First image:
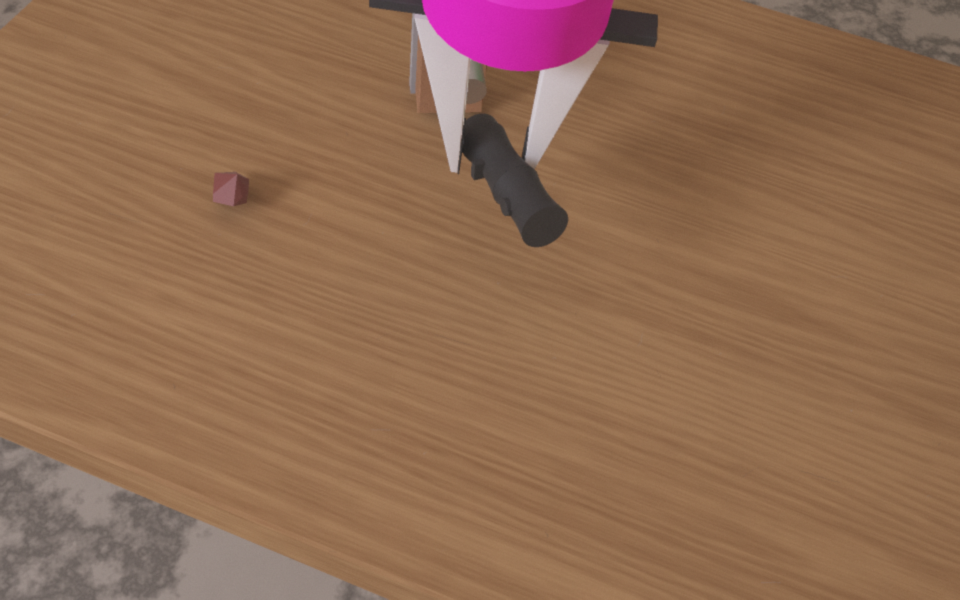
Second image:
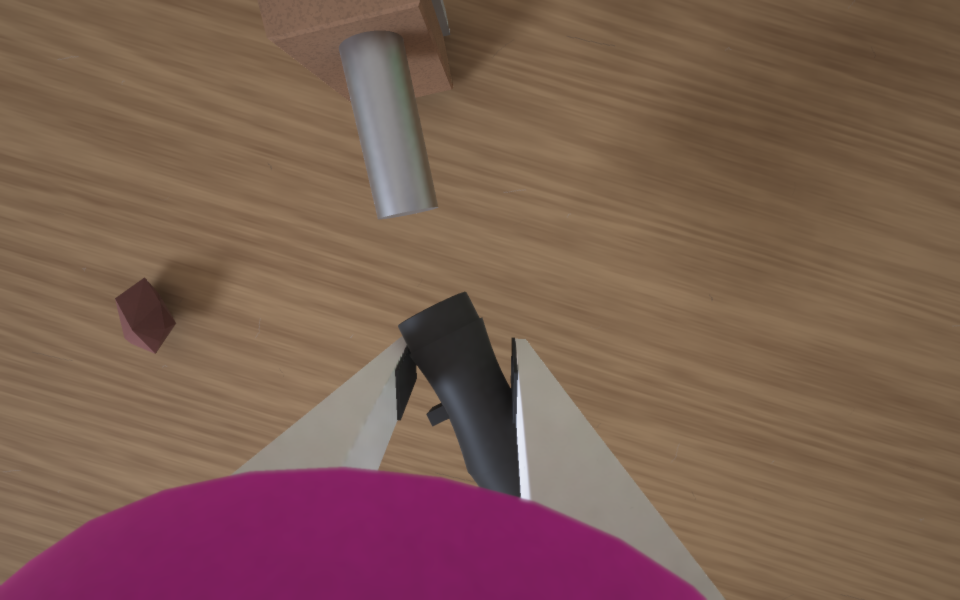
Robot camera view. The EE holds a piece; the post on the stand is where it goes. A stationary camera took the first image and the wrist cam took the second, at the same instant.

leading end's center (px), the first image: (476,132)
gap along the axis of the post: 30.4 mm
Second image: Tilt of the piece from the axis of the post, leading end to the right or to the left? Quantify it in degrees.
14° left
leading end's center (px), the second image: (432,308)
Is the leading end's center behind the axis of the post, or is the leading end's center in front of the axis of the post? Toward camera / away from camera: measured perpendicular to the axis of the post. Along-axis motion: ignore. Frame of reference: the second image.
behind
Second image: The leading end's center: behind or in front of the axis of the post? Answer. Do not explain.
behind
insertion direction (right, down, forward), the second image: [-0.20, -0.97, -0.15]
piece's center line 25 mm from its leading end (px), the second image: (467,379)
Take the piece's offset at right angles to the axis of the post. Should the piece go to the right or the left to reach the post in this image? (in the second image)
The left
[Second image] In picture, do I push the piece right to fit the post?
No
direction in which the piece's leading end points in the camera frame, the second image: [-0.45, -0.89, 0.04]
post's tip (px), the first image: (470,91)
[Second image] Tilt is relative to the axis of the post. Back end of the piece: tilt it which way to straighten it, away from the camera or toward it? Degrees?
Away from the camera, 12°
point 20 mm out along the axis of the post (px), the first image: (473,116)
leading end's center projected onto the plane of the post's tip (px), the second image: (411,213)
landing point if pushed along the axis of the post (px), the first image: (470,93)
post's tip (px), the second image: (408,213)
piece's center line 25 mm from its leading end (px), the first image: (495,158)
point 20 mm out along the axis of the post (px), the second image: (422,277)
